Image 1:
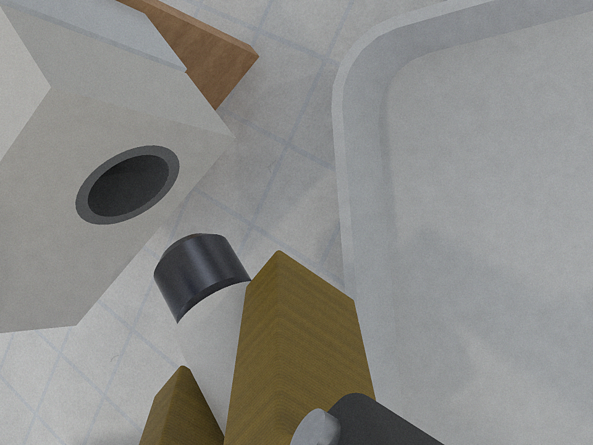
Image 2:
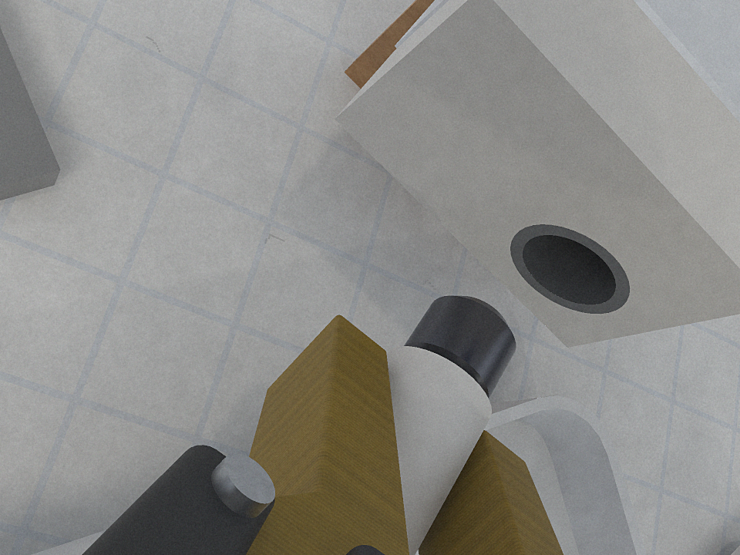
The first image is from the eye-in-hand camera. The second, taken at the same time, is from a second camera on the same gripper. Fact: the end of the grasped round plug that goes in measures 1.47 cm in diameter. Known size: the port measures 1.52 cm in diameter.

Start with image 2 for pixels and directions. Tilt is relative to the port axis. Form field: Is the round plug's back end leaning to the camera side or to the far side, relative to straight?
The back end leans 5° to the camera side.
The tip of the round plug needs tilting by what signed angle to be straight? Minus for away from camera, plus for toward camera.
+5°
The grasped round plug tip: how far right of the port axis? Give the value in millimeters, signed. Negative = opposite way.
-7.7
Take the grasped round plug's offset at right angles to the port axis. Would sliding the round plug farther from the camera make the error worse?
Yes
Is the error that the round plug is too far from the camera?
Yes
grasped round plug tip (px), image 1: (186, 252)
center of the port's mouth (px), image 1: (129, 186)
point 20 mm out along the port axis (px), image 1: (186, 275)
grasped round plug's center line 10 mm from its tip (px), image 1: (211, 295)
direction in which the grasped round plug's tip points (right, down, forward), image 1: [-0.50, -0.74, 0.45]
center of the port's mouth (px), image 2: (568, 270)
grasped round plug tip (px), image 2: (478, 319)
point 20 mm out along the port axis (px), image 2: (508, 371)
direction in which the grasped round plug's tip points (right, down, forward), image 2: [0.50, -0.69, 0.52]
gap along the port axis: 11.4 mm
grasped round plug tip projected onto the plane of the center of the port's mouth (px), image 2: (511, 267)
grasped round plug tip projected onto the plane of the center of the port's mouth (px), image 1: (156, 206)
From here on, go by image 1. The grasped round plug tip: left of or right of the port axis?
right
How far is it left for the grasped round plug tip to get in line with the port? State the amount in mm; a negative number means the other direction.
2.2
